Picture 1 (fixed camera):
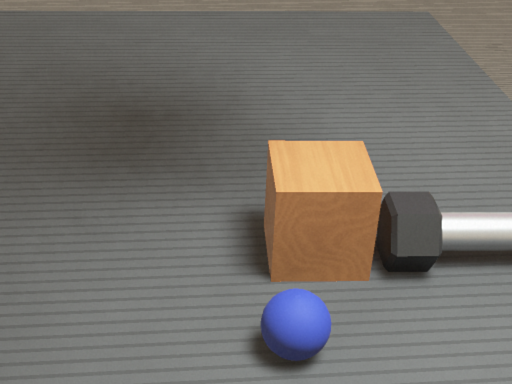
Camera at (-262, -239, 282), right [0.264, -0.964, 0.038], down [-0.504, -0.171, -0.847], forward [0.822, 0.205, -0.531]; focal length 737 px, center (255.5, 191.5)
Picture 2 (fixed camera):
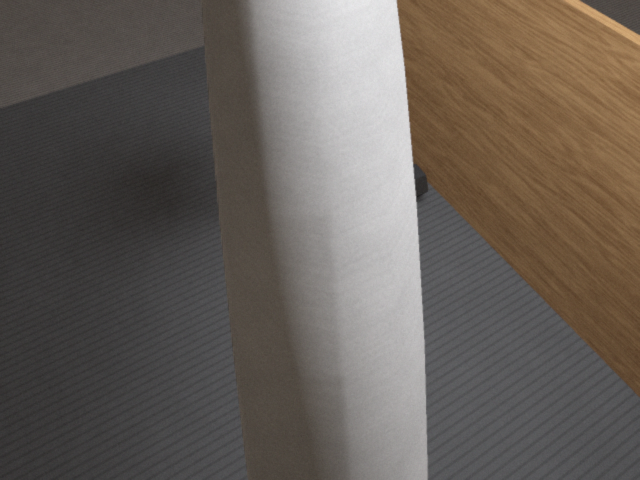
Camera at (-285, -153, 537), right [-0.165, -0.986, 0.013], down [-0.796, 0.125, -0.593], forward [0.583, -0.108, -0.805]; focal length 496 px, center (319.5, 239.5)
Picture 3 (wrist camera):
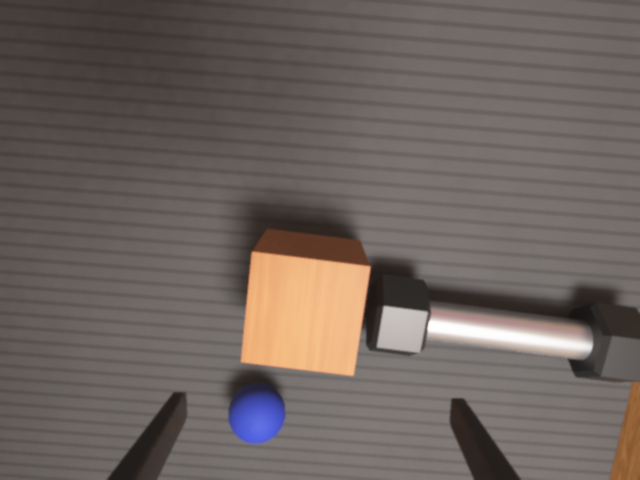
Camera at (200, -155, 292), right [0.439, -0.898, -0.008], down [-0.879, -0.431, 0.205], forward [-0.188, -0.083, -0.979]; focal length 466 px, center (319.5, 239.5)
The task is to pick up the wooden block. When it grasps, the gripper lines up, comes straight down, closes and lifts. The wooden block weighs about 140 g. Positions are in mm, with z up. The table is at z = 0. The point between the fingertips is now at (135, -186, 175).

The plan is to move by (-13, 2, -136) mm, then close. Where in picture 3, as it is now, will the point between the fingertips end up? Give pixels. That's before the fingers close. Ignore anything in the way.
(308, 291)

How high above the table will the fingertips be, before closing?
39 mm

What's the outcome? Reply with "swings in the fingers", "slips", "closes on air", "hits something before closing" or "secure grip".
secure grip
